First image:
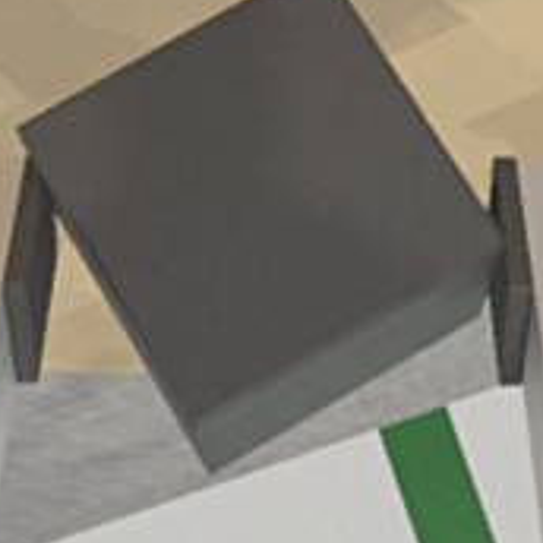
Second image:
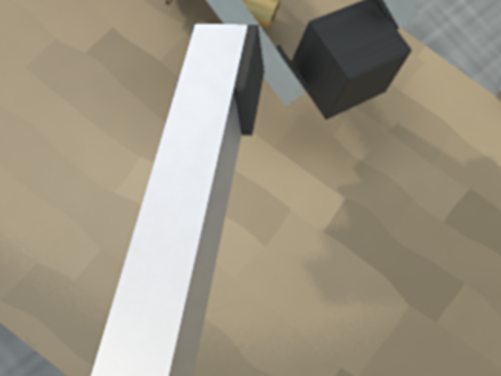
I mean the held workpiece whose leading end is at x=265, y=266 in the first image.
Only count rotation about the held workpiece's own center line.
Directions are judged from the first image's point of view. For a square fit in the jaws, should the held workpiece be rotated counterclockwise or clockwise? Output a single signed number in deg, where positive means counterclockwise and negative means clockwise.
-31
